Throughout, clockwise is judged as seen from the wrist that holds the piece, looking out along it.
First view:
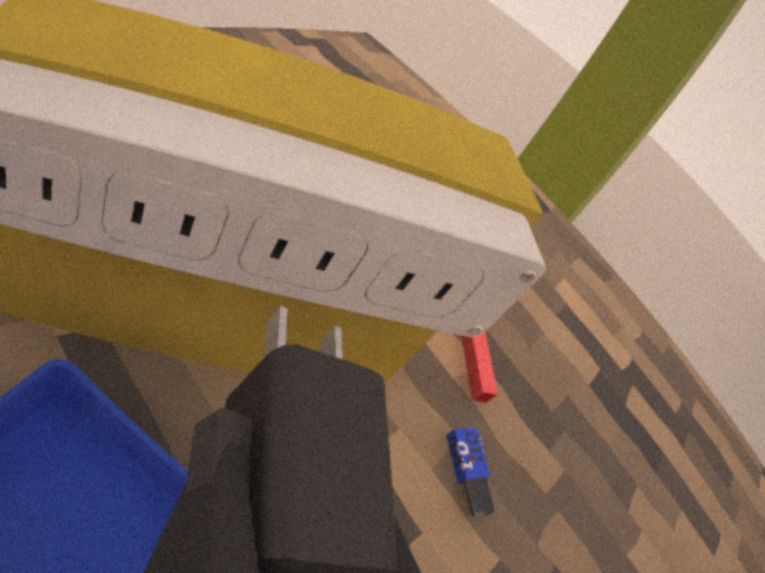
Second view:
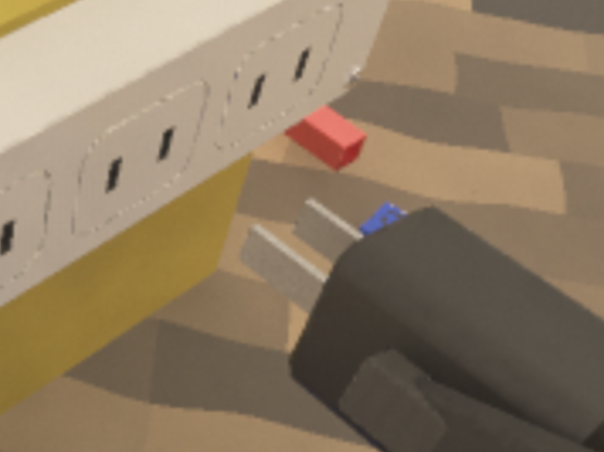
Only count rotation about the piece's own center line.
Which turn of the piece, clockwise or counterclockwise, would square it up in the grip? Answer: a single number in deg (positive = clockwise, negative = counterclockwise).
+9
